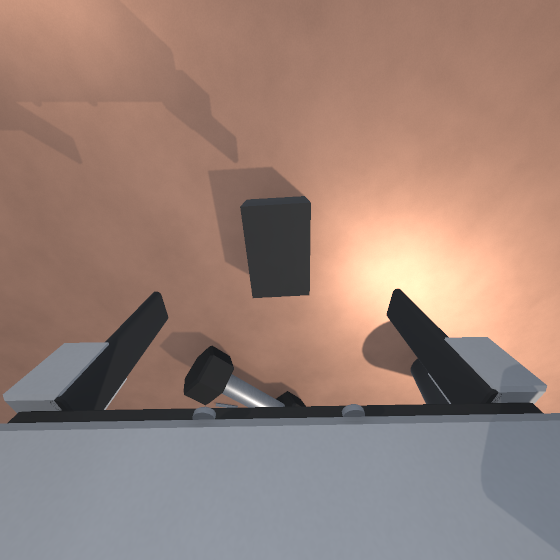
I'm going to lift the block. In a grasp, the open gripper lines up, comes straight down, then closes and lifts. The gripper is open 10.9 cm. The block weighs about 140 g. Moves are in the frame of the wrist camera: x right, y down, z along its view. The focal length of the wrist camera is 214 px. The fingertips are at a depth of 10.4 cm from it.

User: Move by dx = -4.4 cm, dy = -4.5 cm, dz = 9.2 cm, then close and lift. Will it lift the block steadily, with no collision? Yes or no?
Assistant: No

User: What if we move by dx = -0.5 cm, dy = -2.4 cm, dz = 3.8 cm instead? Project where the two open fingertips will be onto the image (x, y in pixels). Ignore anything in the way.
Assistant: (188, 262) and (351, 260)

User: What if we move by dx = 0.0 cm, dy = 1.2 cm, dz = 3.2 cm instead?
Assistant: (192, 318) and (363, 316)

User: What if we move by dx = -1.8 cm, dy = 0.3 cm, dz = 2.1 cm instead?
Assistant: (154, 306) and (341, 304)

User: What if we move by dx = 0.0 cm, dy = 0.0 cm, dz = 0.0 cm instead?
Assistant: (165, 305) and (388, 302)

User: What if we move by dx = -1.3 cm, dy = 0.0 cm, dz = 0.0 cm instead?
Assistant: (138, 305) and (362, 302)

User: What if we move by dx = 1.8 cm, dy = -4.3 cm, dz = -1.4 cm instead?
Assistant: (191, 206) and (448, 204)

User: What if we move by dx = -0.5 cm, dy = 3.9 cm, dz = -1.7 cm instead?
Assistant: (130, 407) and (397, 402)
